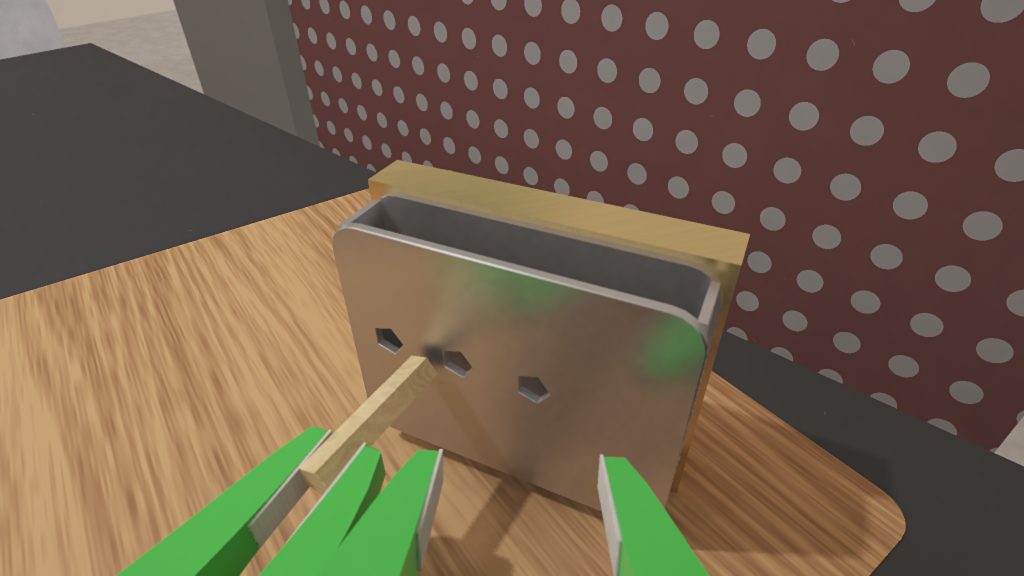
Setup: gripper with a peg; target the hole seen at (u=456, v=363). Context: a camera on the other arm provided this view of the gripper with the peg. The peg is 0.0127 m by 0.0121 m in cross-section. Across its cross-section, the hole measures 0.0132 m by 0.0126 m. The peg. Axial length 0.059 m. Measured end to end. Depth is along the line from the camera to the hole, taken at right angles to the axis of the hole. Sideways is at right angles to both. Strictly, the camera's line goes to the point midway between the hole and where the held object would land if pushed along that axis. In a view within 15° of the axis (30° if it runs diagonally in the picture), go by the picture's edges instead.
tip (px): (424, 367)
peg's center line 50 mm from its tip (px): (334, 461)
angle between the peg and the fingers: 6 degrees
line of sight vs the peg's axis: 58 degrees
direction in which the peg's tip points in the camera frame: [0.49, -0.54, 0.69]
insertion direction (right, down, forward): [0.42, -0.55, 0.72]
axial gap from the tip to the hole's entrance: 3.7 mm
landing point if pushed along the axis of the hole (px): (429, 361)
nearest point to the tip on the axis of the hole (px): (452, 369)
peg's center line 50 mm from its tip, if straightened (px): (342, 464)
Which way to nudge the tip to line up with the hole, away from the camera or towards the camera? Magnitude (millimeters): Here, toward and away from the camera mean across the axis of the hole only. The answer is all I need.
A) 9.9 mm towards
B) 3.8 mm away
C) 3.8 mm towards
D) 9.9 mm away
A
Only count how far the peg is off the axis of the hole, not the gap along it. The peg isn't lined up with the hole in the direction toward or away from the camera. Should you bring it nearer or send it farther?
Nearer
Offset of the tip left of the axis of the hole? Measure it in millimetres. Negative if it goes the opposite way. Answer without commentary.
8.9
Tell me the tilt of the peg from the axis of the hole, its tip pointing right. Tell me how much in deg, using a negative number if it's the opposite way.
3
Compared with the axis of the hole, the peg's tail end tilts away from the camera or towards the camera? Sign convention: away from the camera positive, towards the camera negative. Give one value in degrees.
3
